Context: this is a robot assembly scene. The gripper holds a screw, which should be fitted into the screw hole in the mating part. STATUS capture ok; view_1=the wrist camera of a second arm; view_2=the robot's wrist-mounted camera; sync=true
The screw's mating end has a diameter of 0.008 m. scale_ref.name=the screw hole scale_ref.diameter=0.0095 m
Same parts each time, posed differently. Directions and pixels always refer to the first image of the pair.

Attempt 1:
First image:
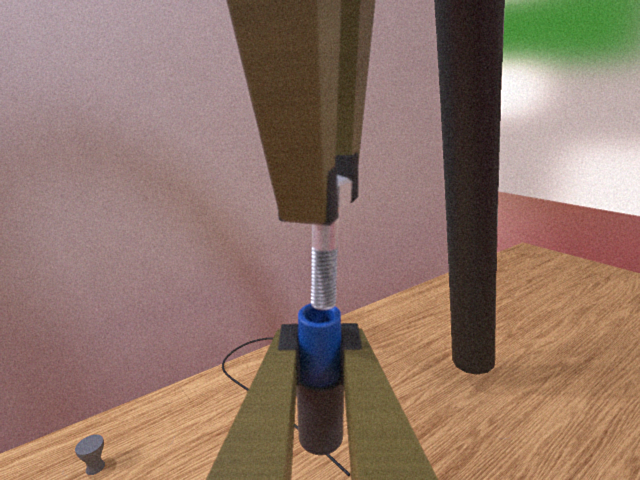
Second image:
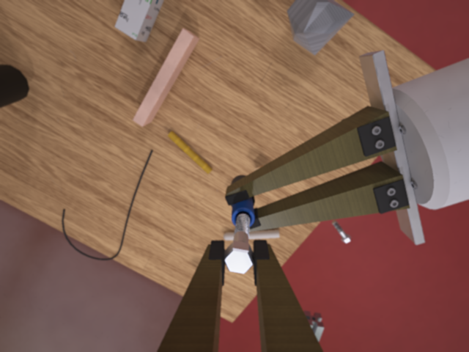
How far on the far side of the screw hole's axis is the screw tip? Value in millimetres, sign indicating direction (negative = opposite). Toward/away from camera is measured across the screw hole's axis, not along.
-0.5
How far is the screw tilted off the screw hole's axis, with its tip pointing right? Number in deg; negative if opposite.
-1
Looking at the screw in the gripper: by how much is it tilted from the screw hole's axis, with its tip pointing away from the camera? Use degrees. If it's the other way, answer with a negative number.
-4
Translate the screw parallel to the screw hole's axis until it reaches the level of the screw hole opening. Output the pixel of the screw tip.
(323, 314)

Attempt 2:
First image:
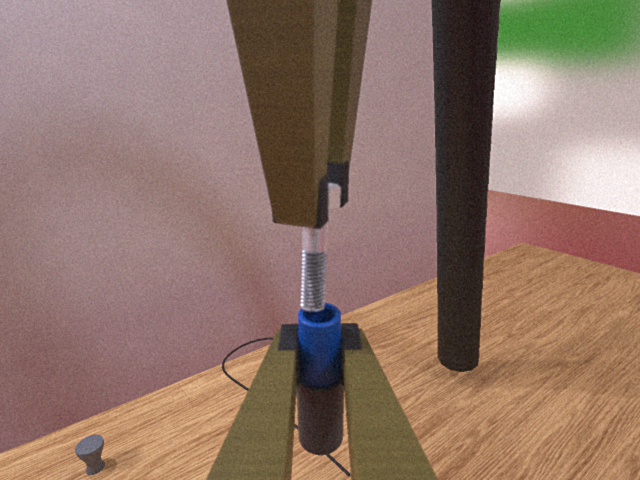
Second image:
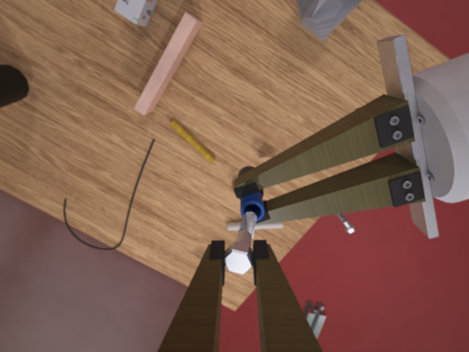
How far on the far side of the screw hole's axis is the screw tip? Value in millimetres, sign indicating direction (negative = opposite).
2.4
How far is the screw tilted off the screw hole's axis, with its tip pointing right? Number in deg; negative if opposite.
-3
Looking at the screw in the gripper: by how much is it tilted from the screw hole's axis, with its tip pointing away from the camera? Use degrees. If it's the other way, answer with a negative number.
-10
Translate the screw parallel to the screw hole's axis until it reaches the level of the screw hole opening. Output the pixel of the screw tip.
(312, 309)

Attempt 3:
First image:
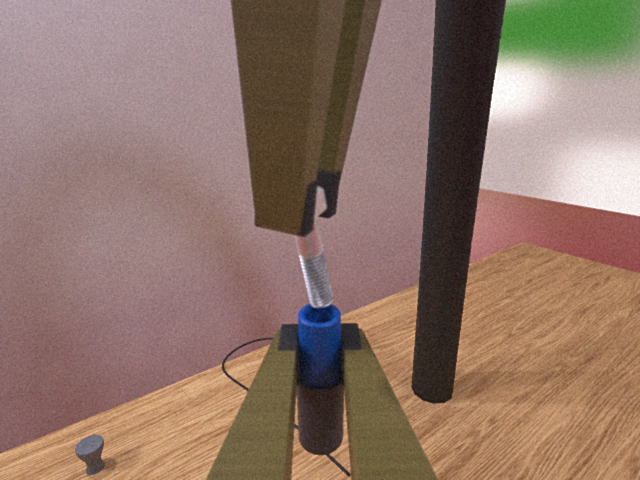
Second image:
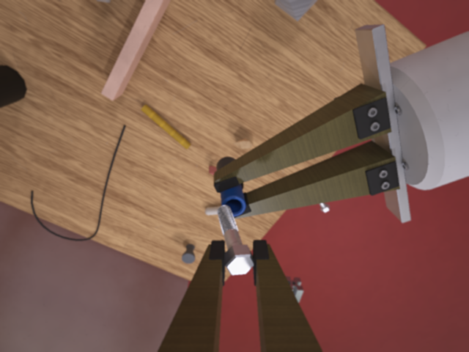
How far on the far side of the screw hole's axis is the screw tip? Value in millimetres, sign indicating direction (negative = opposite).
5.9
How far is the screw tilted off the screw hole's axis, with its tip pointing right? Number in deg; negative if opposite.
9
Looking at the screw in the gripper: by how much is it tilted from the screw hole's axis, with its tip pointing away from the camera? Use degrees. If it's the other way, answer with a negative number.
5
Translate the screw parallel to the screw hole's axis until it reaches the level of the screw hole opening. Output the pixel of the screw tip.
(321, 303)
